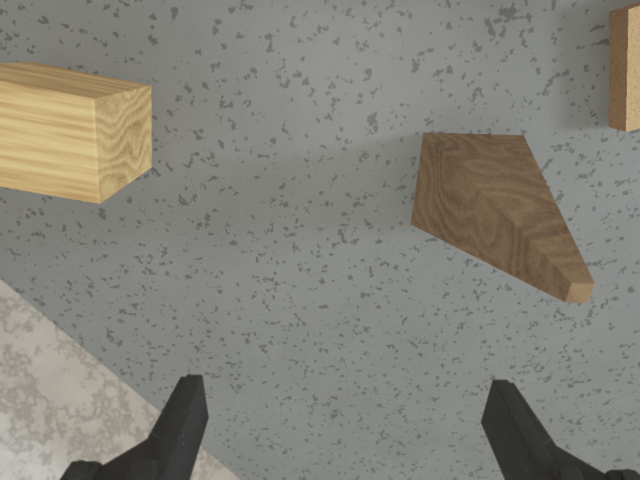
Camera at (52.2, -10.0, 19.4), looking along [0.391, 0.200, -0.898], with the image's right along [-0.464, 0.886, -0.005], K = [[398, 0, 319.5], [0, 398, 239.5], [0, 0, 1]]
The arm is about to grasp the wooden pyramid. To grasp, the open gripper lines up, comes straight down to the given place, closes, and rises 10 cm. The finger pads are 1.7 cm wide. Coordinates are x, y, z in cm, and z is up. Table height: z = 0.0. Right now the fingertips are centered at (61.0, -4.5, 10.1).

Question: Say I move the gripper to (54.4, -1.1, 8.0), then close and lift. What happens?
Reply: It's held firmly, and lifts cleanly.

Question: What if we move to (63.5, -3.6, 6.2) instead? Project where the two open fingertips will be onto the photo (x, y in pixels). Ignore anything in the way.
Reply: (228, 369) and (434, 372)

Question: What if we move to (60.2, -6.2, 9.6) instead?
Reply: (168, 350) and (452, 355)
